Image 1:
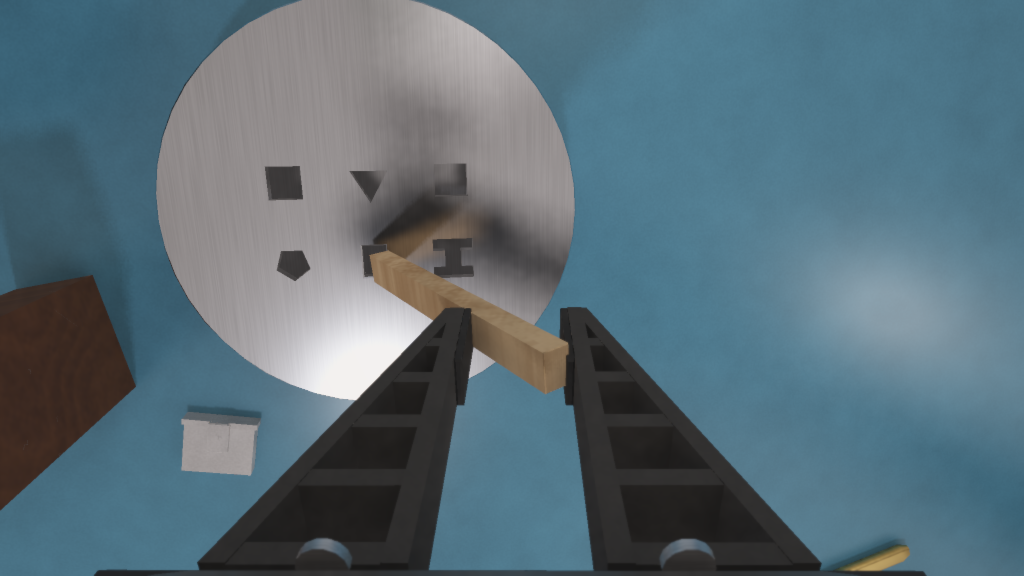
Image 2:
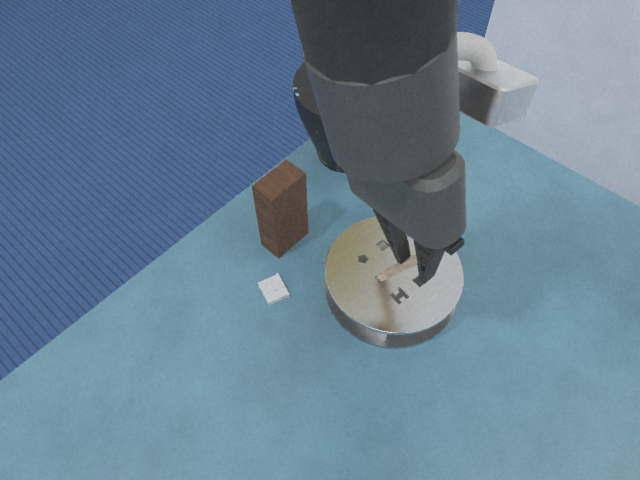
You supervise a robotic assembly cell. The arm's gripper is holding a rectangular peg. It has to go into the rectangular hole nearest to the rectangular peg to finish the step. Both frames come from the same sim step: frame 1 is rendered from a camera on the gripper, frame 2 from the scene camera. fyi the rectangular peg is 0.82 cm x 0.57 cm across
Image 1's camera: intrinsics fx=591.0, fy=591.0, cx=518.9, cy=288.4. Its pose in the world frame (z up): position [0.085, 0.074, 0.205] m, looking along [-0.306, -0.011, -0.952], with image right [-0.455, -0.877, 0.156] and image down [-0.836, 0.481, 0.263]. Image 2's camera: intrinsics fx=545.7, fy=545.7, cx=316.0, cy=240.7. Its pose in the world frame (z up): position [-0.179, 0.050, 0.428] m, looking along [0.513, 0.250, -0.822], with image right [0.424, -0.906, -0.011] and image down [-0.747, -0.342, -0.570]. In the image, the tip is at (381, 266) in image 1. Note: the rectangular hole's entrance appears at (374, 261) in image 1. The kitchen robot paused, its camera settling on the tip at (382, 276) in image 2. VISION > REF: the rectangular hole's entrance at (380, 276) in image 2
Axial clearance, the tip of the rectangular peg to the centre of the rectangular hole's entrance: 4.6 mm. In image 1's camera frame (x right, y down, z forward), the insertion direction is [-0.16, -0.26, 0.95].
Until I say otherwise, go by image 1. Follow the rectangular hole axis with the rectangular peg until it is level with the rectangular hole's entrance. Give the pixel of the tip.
(382, 262)
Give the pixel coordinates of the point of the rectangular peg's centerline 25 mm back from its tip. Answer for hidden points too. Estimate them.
(417, 287)
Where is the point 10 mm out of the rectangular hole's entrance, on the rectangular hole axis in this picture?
(372, 269)
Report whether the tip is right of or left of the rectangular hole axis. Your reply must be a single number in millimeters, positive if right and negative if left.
2.0
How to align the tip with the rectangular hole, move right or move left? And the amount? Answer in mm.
2.0 mm left
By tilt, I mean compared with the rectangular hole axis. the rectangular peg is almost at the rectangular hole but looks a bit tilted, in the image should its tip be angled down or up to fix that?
its tip should be angled down.
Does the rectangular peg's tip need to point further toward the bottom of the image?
Yes
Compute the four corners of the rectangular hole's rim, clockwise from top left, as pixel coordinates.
(361, 246), (385, 245), (387, 276), (364, 277)
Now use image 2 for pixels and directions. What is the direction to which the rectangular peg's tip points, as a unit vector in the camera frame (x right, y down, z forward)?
[-0.22, 0.23, 0.95]
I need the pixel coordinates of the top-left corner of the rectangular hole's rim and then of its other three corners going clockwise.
(374, 277), (382, 271), (387, 276), (379, 282)
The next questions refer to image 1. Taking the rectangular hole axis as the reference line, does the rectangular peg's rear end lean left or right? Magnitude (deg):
25° right
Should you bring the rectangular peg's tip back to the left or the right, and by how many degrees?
The right, 25°
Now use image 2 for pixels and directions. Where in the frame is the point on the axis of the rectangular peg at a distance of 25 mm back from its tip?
(393, 270)
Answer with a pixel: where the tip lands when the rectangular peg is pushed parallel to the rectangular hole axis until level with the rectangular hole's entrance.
(381, 278)
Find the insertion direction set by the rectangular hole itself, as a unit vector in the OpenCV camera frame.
[0.01, 0.57, 0.82]
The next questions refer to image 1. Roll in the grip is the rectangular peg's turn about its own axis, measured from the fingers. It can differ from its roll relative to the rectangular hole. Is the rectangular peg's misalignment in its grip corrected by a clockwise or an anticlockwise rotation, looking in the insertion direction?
Clockwise
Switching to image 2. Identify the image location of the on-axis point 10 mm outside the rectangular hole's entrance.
(381, 270)
